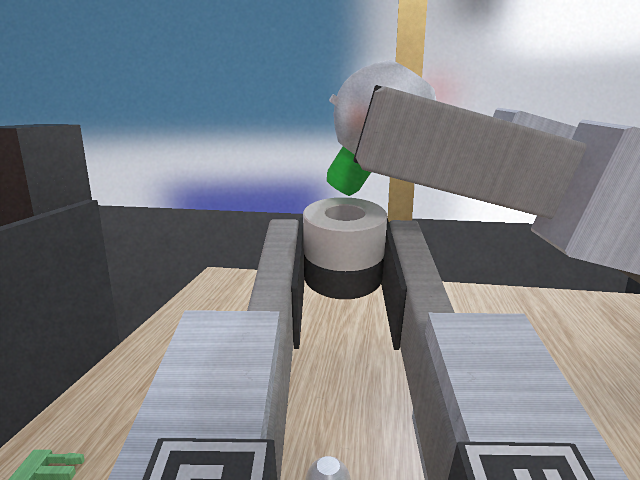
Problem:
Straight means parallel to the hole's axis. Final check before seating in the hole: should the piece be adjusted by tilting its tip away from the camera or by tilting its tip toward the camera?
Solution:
It should be adjusted by tilting its tip 9° away from the camera.

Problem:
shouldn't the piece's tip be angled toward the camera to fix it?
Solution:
no

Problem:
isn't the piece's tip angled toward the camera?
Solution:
yes

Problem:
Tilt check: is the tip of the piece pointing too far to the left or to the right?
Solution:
left

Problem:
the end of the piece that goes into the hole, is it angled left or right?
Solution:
left

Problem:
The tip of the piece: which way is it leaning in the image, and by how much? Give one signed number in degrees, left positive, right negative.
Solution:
31°

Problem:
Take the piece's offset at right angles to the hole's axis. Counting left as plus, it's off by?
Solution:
2.3 mm

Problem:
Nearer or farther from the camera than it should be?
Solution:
farther

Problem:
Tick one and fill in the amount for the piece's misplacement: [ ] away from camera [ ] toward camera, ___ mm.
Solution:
Away from camera, 10.2 mm

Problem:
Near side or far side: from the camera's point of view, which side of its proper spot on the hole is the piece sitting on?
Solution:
Far side
